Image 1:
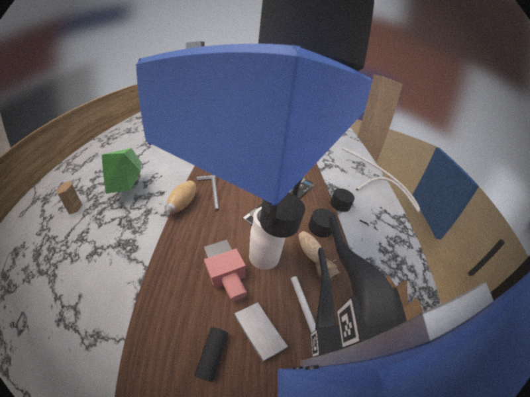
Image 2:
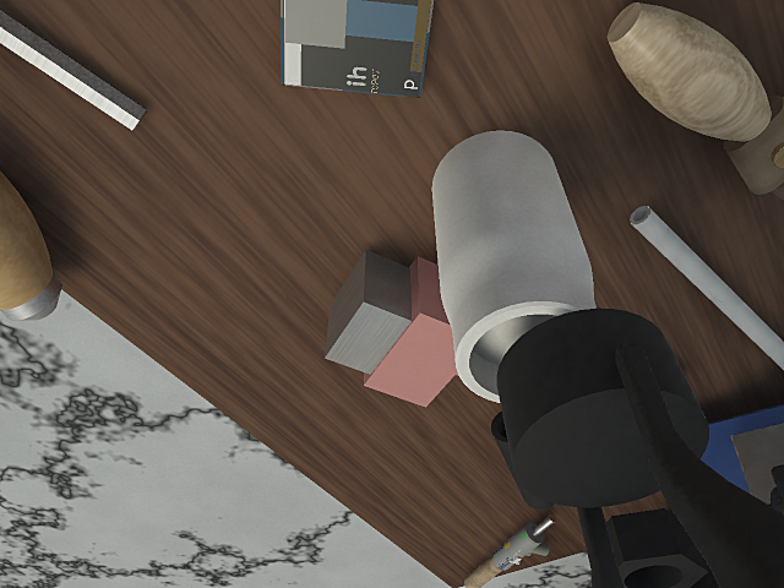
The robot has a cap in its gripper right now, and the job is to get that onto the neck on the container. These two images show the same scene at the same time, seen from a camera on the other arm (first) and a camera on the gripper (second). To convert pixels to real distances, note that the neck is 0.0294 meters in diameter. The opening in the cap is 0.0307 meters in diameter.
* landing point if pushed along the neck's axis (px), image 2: [580, 367]
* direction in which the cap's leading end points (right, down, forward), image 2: [-0.03, -0.64, 0.77]
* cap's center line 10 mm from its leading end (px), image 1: [281, 213]
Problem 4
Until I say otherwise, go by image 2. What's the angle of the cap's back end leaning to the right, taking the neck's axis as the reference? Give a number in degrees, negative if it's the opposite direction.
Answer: 2
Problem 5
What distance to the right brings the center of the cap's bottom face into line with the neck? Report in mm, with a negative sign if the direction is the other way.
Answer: -8.7
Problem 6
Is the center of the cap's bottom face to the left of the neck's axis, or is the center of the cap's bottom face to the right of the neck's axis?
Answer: right
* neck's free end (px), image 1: [270, 216]
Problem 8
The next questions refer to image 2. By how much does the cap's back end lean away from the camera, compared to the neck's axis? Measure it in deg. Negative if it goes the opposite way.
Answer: -1
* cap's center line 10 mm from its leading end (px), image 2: [595, 411]
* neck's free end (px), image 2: [531, 359]
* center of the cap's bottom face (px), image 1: [279, 222]
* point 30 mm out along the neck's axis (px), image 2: [561, 497]
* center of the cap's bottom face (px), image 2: [581, 371]
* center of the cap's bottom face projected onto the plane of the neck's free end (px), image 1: [279, 223]
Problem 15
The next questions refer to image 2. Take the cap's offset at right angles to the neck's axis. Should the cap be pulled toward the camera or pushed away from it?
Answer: pulled
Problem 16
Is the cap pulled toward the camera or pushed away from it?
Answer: pushed
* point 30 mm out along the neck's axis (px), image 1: [275, 188]
